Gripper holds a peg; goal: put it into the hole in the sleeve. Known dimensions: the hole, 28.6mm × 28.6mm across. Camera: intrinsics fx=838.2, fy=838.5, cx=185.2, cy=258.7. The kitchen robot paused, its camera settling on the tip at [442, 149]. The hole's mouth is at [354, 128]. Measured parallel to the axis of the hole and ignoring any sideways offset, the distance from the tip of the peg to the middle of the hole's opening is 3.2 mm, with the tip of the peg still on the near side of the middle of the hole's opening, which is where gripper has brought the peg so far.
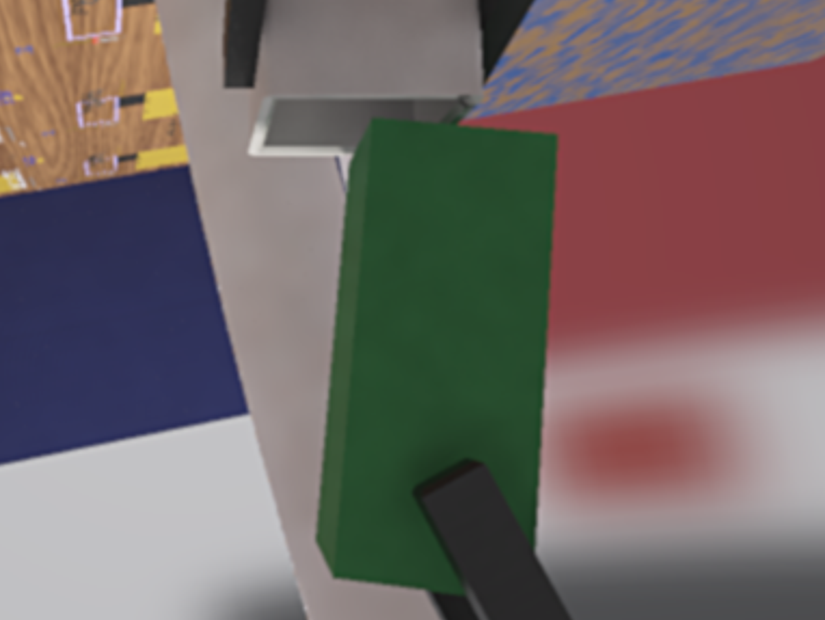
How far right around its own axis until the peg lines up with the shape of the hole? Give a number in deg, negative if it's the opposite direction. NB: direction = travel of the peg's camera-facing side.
3
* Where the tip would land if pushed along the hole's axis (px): [441, 131]
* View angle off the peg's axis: 74°
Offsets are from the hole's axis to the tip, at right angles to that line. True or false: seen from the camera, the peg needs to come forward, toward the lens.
True
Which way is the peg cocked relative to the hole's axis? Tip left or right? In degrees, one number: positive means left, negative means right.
-6
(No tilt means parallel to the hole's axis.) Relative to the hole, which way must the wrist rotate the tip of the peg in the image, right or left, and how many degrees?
Left, 6 degrees
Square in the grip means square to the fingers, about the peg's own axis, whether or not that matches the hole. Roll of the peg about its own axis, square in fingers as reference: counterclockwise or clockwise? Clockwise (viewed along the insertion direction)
Counterclockwise
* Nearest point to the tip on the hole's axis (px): [354, 147]
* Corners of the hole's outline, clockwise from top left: [278, 100], [466, 100], [415, 152], [261, 152]
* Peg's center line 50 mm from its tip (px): [420, 447]
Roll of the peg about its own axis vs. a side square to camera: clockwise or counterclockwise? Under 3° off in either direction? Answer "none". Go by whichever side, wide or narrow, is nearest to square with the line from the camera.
Clockwise
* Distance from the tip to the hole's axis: 15 mm
